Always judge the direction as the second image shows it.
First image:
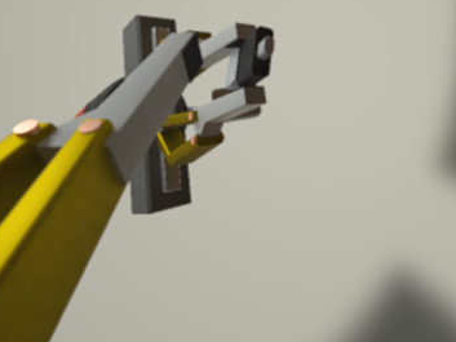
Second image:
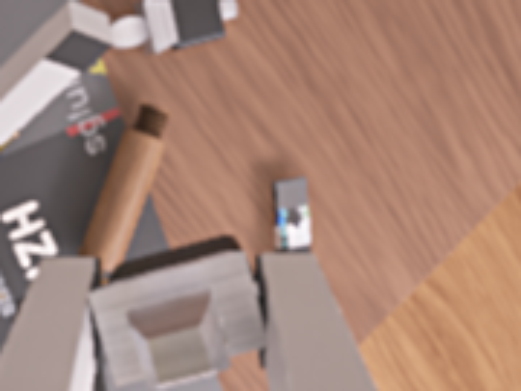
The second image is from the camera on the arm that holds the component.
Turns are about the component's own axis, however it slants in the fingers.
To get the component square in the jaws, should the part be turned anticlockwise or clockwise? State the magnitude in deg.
14° clockwise
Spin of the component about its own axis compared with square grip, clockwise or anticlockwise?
Anticlockwise
